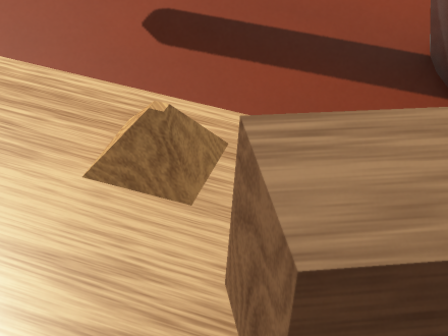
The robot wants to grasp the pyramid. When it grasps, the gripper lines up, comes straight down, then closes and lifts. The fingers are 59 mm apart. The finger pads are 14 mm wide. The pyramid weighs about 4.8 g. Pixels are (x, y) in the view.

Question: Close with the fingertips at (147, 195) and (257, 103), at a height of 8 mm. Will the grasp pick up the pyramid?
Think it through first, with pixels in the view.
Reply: Way in: clear.
The fingers overlap it by 6 mm from their tips.
They meet a corner or a slope.
That's too steep for friction to hold.
Answer: No.
